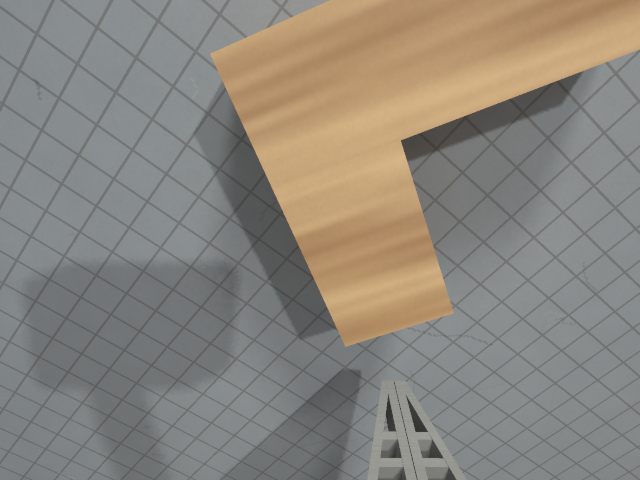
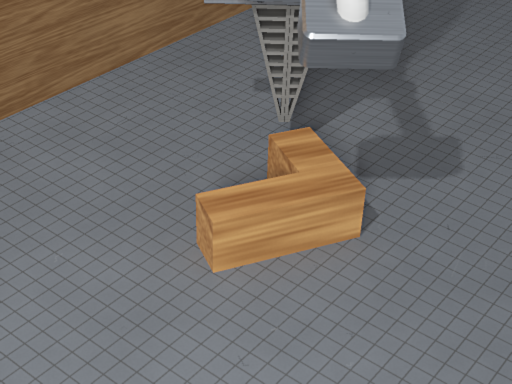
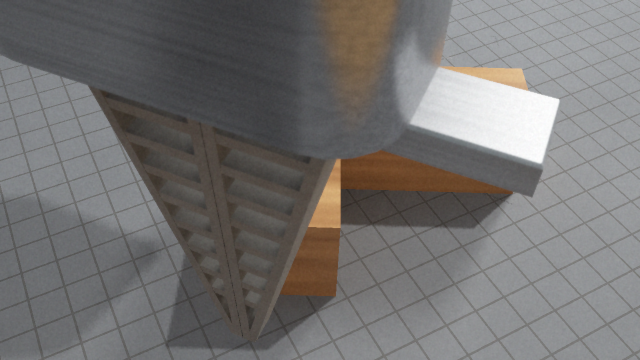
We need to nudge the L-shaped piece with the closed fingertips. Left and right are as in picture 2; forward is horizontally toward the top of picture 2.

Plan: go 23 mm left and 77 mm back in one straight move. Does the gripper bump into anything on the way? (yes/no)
yes
